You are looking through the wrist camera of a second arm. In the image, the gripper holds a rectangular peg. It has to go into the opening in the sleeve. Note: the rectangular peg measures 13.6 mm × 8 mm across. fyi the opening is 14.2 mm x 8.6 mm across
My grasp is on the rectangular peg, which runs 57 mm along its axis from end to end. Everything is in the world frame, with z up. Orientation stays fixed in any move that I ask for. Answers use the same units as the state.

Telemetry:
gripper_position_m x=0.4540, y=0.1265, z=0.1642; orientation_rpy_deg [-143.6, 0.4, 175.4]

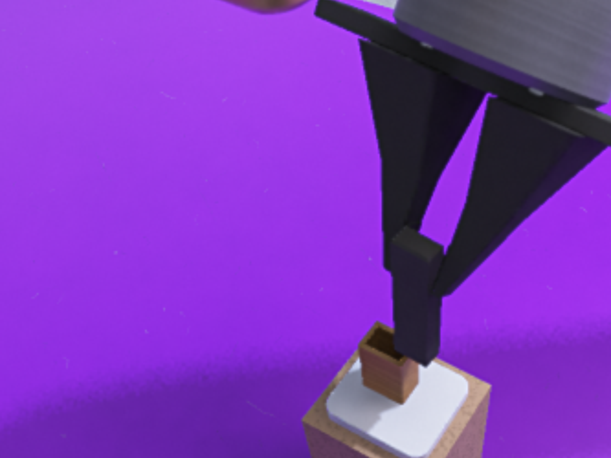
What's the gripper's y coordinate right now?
0.1265 m
